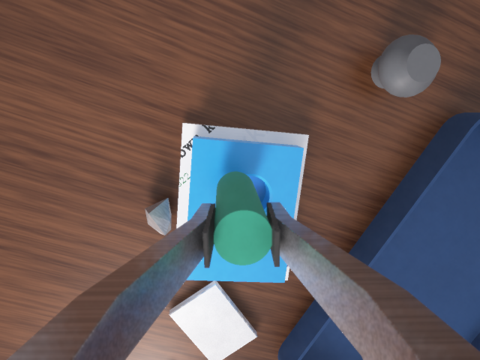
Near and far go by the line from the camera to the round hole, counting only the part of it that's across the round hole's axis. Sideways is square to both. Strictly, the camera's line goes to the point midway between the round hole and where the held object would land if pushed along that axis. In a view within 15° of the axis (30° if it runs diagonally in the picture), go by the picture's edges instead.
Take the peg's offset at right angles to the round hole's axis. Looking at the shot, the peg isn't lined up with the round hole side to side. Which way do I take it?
Right

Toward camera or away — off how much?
10 mm toward the camera.

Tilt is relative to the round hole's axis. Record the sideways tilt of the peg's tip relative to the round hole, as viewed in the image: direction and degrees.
Right, 3°

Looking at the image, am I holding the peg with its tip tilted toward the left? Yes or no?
No

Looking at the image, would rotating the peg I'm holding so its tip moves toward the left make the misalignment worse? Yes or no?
No
